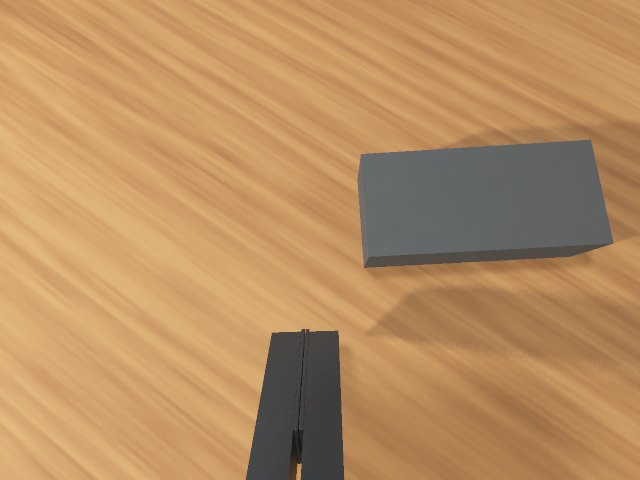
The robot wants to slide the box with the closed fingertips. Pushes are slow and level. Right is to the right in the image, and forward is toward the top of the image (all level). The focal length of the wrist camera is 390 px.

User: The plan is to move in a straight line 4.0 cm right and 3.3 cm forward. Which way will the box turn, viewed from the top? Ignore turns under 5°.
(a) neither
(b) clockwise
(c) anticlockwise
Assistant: b

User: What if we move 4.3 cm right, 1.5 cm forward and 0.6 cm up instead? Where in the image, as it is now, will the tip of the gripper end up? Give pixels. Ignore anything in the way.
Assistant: (445, 295)

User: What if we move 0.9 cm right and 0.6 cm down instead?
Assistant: (334, 345)
